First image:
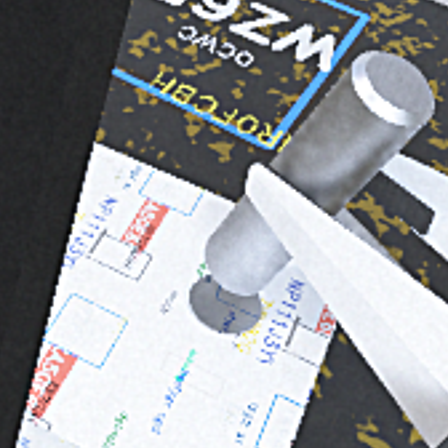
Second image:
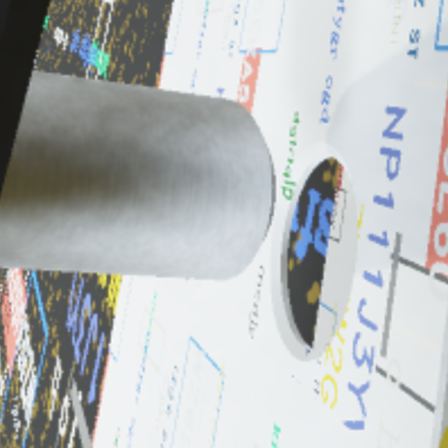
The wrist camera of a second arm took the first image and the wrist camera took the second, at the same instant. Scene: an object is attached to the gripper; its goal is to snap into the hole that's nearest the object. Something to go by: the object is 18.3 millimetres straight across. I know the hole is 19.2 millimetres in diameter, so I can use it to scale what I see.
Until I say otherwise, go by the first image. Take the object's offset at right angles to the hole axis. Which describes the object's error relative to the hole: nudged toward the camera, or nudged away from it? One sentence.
It's nudged away from the camera.
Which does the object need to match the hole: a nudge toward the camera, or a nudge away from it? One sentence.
It needs a nudge toward the camera.
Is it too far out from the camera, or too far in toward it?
Too far out from the camera, 4.3 mm.
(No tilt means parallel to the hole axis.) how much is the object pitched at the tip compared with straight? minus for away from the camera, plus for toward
-6.7°
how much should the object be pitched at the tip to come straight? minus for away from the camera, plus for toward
+6.7°
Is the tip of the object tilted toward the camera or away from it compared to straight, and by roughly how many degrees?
Away from the camera, 6.7°
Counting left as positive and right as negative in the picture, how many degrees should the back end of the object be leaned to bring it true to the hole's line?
15.7°
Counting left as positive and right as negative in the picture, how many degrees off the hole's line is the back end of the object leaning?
-15.7°
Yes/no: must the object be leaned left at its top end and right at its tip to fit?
yes
